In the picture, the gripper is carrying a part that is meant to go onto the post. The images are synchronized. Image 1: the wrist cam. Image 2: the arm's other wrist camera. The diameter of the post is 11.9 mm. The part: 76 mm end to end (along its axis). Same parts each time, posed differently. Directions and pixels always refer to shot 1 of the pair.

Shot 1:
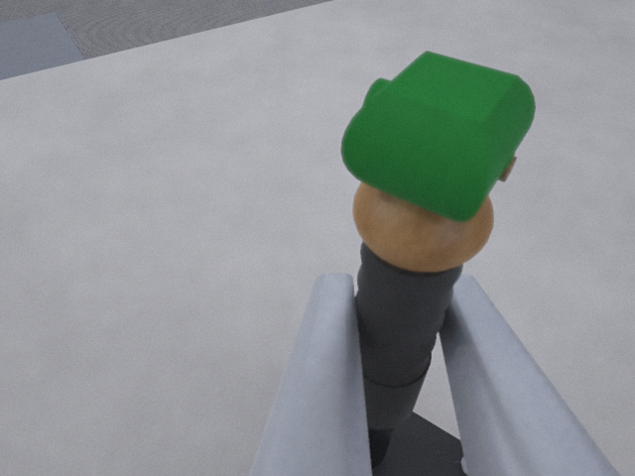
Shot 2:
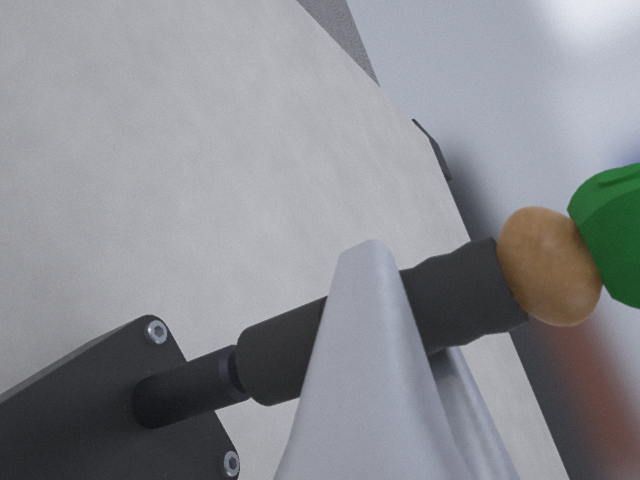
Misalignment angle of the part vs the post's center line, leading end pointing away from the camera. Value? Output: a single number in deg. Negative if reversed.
0
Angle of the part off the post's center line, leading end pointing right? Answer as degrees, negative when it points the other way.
0
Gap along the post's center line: 5 mm

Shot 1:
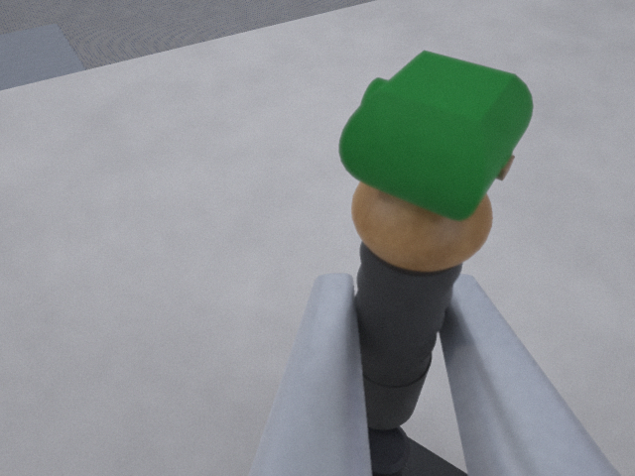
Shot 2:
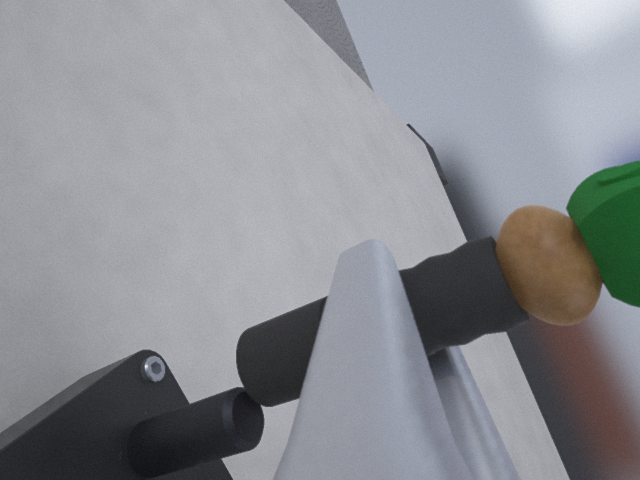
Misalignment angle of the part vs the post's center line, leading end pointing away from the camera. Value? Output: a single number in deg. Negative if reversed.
1
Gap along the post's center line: 2 mm

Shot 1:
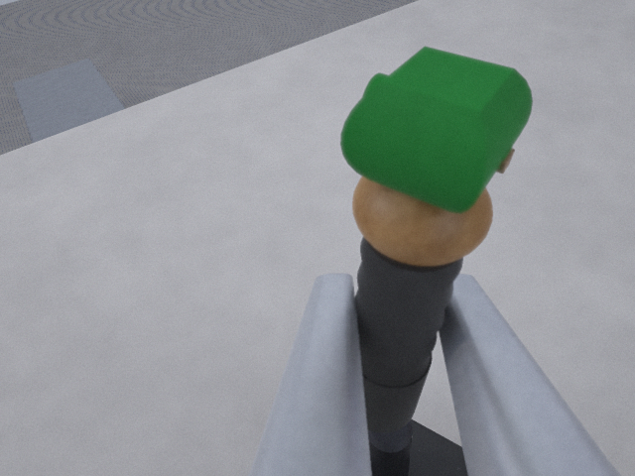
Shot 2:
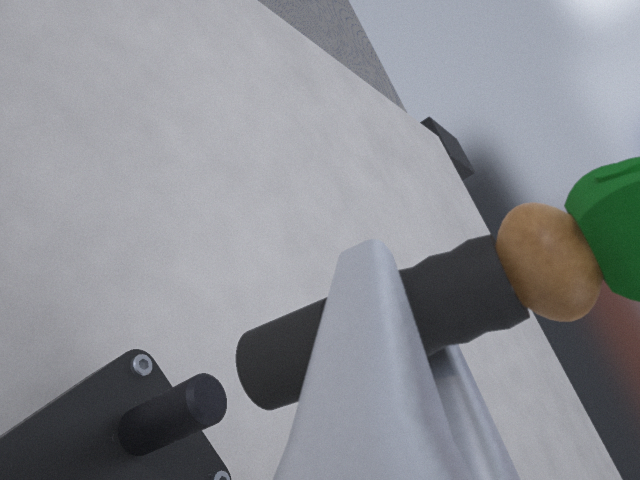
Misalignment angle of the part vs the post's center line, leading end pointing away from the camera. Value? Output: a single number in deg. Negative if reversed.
-1
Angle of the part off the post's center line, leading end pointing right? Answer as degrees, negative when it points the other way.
-6
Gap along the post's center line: 19 mm

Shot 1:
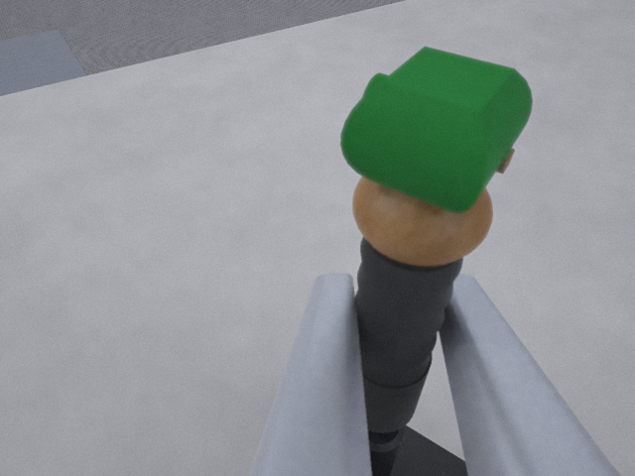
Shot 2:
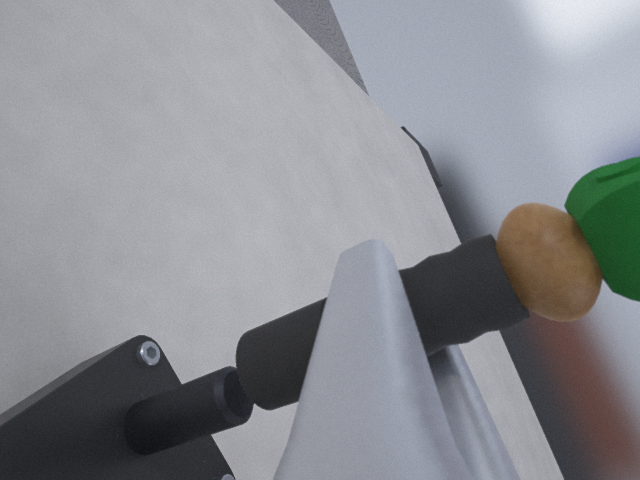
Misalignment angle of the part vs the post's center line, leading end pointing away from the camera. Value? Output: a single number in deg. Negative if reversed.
0
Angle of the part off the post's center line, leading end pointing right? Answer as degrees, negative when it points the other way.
0
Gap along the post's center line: 6 mm

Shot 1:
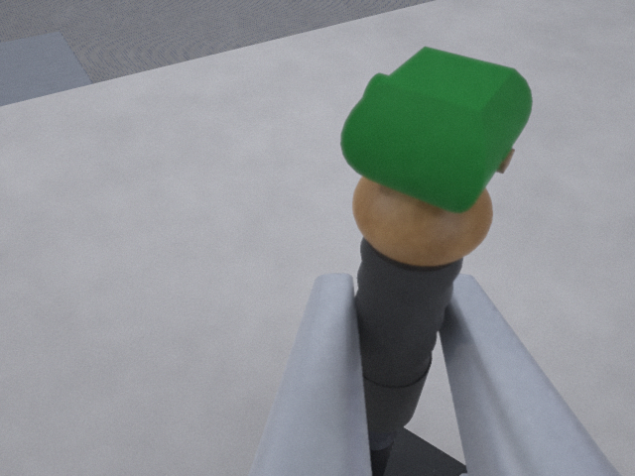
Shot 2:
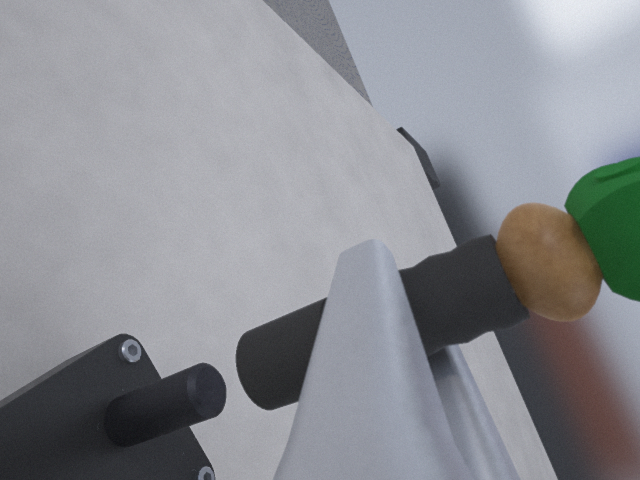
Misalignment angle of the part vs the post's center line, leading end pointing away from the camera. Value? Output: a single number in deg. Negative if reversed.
0
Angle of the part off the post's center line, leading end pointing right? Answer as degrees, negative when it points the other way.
0
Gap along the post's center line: 14 mm
